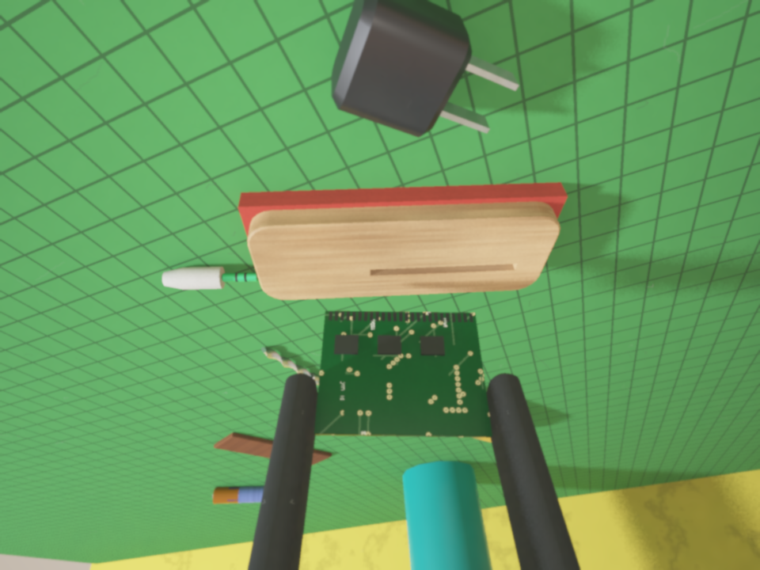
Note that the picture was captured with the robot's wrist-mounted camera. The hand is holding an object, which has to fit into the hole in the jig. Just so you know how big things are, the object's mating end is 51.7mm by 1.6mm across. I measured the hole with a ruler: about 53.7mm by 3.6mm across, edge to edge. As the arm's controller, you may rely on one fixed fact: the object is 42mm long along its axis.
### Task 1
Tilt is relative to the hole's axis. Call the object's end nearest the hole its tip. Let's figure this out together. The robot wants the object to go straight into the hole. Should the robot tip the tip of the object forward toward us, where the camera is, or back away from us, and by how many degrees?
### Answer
Back away from us, 2.9 degrees.

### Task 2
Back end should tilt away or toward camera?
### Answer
toward

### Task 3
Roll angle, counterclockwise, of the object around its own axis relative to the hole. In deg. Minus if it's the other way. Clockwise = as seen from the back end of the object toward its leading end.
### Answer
0.0

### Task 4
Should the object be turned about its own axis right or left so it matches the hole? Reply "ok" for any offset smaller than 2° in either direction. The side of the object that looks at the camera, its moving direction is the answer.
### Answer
ok

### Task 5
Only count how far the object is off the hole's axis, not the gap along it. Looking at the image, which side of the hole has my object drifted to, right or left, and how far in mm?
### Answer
Left, 17.5 mm
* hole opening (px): [443, 269]
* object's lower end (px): [400, 312]
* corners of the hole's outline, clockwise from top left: [369, 269], [517, 263], [514, 270], [369, 276]
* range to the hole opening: 16.1 cm
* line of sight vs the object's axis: 58.7°
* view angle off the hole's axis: 50.8°
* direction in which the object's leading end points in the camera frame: [0.01, -0.82, 0.57]
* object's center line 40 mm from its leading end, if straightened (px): [412, 425]
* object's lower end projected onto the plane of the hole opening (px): [396, 277]
